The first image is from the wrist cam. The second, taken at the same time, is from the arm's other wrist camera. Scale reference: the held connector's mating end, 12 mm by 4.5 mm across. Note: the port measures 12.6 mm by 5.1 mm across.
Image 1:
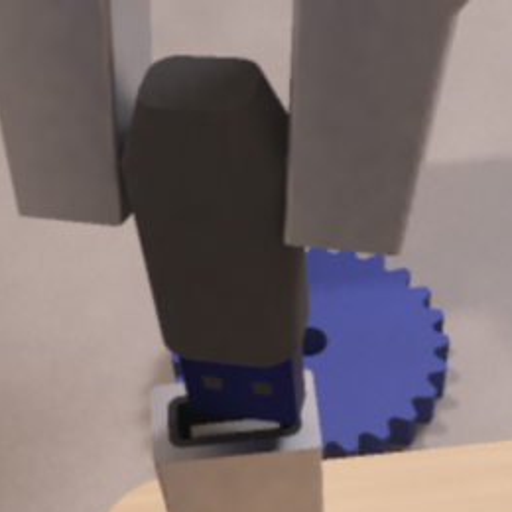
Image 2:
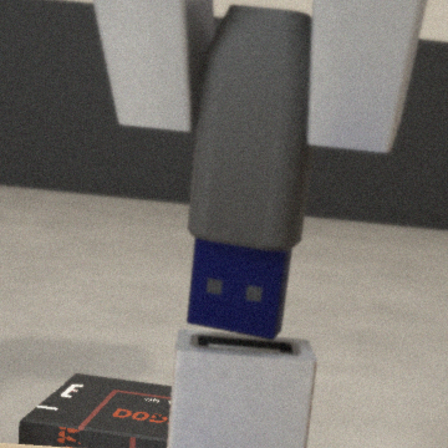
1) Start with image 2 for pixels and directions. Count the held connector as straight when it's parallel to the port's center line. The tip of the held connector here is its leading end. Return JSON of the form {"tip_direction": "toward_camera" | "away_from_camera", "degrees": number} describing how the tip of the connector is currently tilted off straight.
{"tip_direction": "away_from_camera", "degrees": 3}
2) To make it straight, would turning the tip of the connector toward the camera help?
Yes
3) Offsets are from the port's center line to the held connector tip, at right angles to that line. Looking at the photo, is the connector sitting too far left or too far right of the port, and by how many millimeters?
Too far left, 2 mm
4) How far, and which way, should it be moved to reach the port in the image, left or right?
2 mm right
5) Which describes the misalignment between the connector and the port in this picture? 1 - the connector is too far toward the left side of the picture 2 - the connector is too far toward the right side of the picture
1
